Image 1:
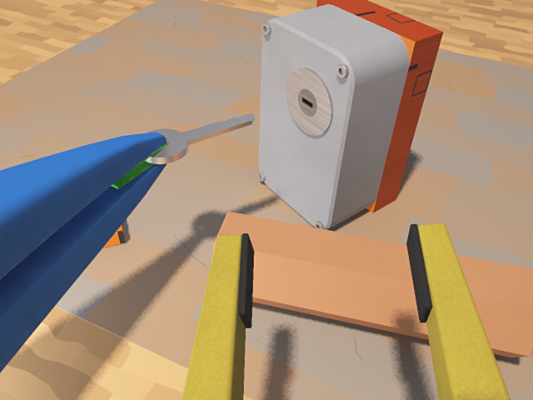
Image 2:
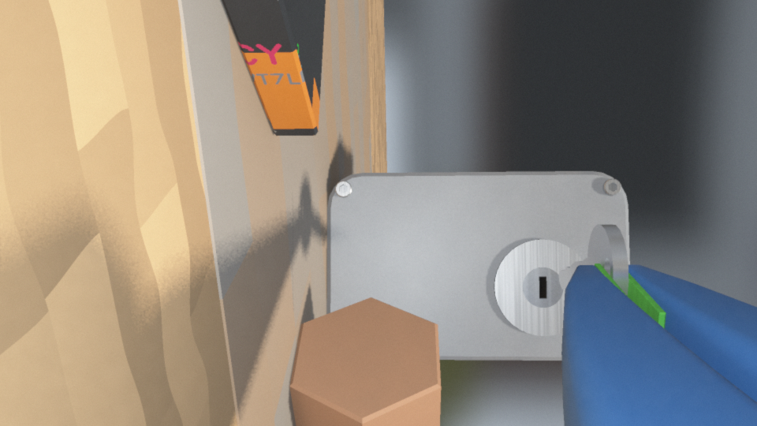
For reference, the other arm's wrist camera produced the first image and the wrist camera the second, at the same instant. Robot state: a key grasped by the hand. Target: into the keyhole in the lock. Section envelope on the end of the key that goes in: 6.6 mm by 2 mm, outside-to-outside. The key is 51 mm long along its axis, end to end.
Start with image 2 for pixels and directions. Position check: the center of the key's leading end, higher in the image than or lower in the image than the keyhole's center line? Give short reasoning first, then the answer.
Tip at (562, 277), keyhole at (543, 287)
Gap along the axis ≈ 26.5 mm
Pushed straight in, it lands at (543, 274)
Its miss has a component of 12.7 px up in the image
Scale that way ≈ 3.21 px/mm
Offset = 12.7 / 3.21 = 4.0 mm
Answer: Higher

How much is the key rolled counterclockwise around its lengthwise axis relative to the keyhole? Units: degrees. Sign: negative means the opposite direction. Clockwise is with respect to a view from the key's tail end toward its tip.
0

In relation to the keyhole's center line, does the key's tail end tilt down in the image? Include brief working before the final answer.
Tip at (562, 277)
50 mm back along its center line: (619, 267)
If it were straight, that would be at (620, 284)
The difference has a component of 17.0 px up in the image
At about 5.06 px/mm, that's 17.0 / 5.06 = 3.4 mm
Its tail end leans asin(3.4 / 50) = 4° that way, so its tip points down in the image
Answer: No
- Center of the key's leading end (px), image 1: (253, 116)
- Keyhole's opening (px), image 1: (307, 102)
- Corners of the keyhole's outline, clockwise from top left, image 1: (302, 97), (312, 103), (312, 108), (302, 101)
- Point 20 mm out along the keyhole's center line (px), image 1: (271, 116)
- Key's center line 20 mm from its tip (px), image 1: (211, 130)
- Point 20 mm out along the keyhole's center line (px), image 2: (557, 290)
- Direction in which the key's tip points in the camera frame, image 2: [0.05, 0.14, 0.99]
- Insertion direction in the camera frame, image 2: [0.05, 0.08, 1.00]
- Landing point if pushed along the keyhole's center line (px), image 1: (301, 98)

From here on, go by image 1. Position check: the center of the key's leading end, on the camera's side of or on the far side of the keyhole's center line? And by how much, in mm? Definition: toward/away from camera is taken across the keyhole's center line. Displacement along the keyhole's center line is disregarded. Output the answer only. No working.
3.0 mm to the far side

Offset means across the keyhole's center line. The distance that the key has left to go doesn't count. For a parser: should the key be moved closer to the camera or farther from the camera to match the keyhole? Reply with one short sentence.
It should be moved closer to the camera.

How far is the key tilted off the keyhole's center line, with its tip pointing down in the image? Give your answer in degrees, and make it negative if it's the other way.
2

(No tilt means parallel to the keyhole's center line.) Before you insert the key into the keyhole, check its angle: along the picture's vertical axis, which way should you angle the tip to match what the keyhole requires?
Up
